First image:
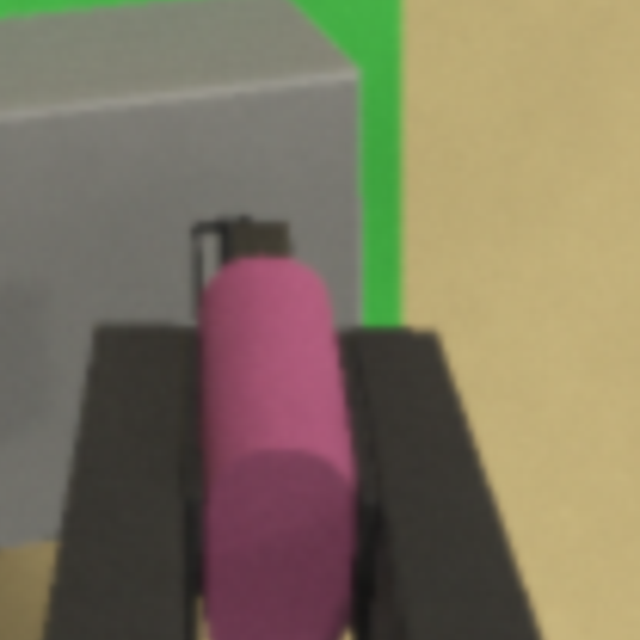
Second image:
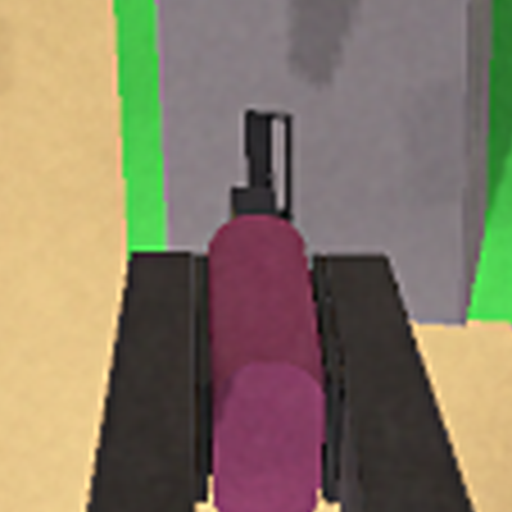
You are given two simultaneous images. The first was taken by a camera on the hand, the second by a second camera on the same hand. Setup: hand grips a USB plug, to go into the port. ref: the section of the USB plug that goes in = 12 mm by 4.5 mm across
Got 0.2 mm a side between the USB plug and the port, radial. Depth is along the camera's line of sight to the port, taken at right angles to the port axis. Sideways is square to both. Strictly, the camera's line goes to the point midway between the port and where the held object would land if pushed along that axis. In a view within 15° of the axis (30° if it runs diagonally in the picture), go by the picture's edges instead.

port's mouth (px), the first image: (224, 291)
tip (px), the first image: (256, 292)
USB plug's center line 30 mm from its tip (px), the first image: (272, 487)
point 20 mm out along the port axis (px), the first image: (296, 398)
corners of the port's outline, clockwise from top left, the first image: (191, 222), (252, 215), (256, 357), (197, 365)
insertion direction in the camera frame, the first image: [-0.23, -0.36, 0.90]
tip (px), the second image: (250, 240)
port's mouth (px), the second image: (269, 167)
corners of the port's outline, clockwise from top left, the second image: (244, 110), (291, 112), (293, 223), (247, 220)
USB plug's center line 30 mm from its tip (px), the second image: (262, 390)
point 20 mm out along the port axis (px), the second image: (227, 250)
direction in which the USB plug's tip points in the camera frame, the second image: [0.00, -0.38, 0.92]
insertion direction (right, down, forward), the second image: [0.24, -0.39, 0.89]
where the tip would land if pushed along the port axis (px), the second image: (269, 202)
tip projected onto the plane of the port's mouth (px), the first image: (223, 245)
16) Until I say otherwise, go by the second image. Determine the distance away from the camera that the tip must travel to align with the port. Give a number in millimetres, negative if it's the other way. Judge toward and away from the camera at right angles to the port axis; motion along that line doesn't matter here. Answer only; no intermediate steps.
-3.6
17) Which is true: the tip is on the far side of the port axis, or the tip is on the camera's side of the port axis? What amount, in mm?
far side, 3.6 mm
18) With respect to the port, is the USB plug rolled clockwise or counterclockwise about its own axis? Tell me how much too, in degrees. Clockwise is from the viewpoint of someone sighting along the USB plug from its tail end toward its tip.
clockwise, 3°
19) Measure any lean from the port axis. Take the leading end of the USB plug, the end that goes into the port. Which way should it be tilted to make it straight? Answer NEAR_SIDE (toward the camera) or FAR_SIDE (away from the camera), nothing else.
NEAR_SIDE
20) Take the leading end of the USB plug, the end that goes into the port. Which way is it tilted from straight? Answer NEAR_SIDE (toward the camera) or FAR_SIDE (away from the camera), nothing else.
FAR_SIDE
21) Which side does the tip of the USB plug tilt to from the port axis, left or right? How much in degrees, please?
left, 12°
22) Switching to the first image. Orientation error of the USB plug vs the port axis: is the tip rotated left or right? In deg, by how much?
right, 14°
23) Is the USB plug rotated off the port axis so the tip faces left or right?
right
